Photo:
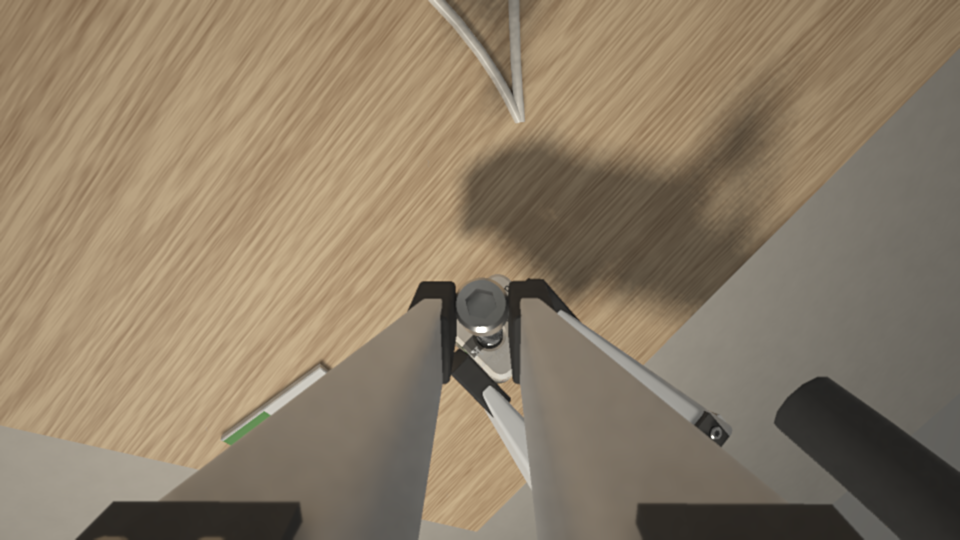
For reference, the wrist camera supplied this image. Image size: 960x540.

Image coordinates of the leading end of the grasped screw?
(489, 331)
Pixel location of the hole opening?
(489, 334)
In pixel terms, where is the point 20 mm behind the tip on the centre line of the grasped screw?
(486, 320)
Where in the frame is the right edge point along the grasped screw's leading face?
(502, 331)
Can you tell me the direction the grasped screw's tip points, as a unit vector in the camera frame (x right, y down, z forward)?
[0.07, 0.30, 0.95]
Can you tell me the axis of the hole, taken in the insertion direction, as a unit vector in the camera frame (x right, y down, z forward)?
[0.02, 0.30, 0.95]
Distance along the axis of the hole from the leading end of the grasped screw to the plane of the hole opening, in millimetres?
Can't tell exactly when looking along the axis: about 15 to 35 mm. A side view would settle it.
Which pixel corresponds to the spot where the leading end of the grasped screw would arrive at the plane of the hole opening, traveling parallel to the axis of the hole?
(489, 339)
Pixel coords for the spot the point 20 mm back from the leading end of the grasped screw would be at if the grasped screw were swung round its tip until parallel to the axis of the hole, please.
(489, 320)
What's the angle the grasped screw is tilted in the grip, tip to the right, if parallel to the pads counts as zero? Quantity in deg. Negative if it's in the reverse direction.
3
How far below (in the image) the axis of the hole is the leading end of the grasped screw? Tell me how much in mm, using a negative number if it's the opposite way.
2.2
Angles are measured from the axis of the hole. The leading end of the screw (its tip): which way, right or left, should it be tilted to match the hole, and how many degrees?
Left, 3°
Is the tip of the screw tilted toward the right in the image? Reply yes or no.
yes
